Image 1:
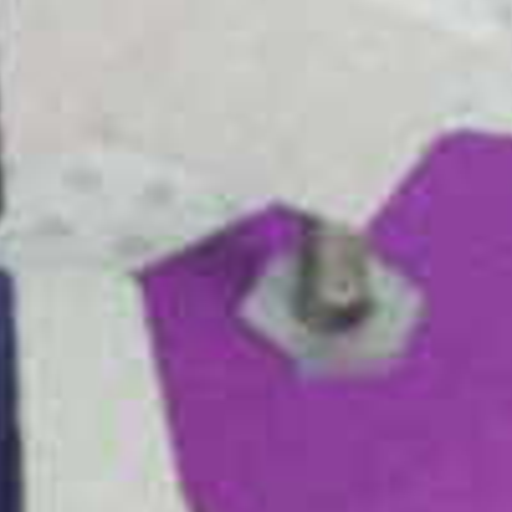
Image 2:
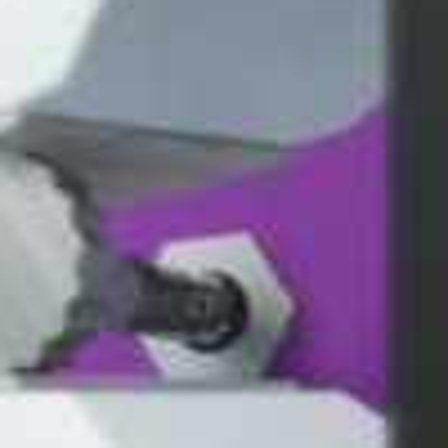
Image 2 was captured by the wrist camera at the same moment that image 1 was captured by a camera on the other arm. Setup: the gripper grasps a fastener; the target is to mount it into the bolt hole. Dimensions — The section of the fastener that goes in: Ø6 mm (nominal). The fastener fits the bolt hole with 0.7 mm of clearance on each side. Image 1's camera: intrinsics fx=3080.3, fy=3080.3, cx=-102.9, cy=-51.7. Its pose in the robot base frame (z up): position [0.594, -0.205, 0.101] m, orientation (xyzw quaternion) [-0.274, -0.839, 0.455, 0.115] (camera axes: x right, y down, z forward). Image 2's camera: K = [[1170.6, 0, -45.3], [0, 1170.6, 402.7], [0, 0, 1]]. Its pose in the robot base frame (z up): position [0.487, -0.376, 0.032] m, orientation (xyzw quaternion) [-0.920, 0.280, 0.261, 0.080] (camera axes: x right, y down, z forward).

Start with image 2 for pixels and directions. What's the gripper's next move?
It's lined up and straight, so push it straight in.
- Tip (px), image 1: (330, 282)
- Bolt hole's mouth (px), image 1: (331, 304)
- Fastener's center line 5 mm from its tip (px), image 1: (332, 235)
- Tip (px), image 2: (201, 310)
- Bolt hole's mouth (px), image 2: (209, 312)
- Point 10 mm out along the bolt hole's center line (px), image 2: (166, 304)
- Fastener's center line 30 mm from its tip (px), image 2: (38, 277)
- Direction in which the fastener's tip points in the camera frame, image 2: [0.53, 0.00, 0.85]
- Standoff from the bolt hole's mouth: 2.4 mm
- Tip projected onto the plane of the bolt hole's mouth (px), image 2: (210, 311)
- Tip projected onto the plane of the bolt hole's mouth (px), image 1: (330, 305)
